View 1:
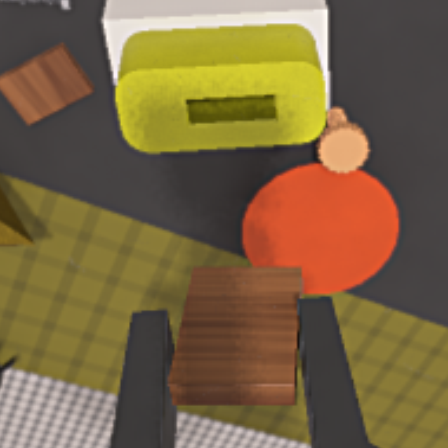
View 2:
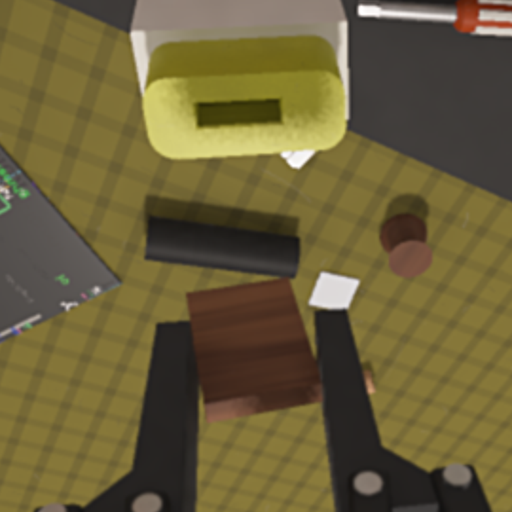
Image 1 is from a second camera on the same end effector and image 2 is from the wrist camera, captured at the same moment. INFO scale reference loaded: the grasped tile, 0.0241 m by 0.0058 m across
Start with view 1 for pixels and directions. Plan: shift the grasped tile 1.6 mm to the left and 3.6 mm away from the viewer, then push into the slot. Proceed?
No. Swing the grasped tile's back end 7° to the right, pivoting on its leading end. Then make that move, and slide it straight in.
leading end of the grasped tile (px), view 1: (248, 276)
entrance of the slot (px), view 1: (231, 110)
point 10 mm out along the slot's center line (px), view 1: (232, 126)
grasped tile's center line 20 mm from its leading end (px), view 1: (240, 336)
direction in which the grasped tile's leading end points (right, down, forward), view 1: [0.00, -0.68, 0.74]
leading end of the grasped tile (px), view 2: (238, 294)
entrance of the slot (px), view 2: (238, 113)
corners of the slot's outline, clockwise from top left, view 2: (194, 103), (280, 99), (282, 122), (197, 127)
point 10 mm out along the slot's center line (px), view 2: (239, 128)
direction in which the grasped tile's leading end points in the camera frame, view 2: [-0.25, -0.65, 0.72]
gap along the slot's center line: 85.6 mm
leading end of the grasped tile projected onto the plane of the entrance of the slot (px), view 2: (234, 124)
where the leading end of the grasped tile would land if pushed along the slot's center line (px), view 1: (236, 99)

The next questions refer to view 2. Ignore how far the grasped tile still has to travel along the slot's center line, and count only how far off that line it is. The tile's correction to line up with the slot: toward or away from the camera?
Toward

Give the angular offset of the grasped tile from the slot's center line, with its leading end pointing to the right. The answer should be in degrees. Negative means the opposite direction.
-7
